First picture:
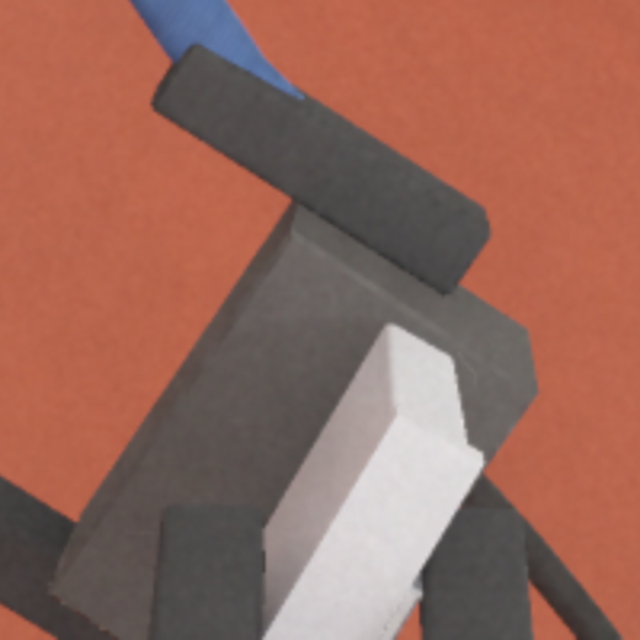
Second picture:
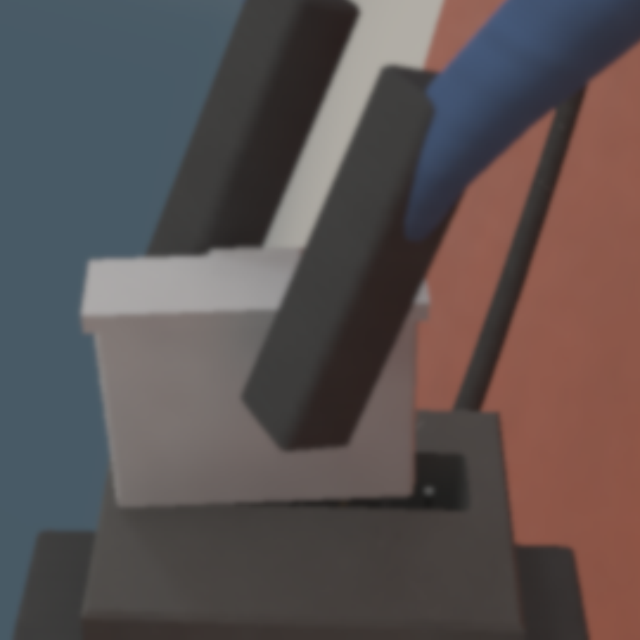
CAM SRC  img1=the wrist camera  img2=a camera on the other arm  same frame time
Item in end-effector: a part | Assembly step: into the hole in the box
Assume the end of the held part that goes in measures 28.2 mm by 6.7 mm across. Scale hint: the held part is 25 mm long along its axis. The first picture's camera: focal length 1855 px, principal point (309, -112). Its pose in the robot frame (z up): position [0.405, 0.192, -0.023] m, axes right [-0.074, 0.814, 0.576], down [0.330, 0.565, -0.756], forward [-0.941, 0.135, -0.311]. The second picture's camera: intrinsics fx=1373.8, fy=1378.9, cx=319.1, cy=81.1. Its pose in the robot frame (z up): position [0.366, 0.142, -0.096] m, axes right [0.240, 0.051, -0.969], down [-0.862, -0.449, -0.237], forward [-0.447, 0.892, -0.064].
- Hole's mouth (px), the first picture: (309, 530)
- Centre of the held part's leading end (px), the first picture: (338, 478)
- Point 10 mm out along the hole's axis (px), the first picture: (301, 583)
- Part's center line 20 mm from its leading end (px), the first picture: (337, 582)
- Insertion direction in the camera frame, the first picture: [0.06, -0.09, 0.99]
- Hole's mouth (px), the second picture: (323, 477)
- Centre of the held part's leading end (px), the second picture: (265, 475)
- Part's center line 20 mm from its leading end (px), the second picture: (258, 322)
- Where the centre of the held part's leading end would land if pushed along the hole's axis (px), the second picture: (265, 480)
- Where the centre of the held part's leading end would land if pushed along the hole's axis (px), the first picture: (339, 475)

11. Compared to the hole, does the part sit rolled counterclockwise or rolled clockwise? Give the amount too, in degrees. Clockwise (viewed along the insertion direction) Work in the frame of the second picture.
Counterclockwise, 3.3°

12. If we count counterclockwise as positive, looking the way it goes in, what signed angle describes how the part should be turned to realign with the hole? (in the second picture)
-3.3°

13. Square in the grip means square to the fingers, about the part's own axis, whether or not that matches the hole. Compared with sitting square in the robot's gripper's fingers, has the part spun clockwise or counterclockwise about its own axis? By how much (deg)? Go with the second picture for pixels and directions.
Clockwise, 29.8°

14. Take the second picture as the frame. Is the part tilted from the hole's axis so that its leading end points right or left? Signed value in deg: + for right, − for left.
2.1

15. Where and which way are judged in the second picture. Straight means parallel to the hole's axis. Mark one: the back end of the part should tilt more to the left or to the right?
right

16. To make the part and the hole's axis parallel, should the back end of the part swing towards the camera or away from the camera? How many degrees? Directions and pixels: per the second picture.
Towards, 1.7°

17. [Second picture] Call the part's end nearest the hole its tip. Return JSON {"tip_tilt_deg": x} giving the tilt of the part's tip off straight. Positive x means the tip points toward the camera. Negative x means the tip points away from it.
{"tip_tilt_deg": 1.7}
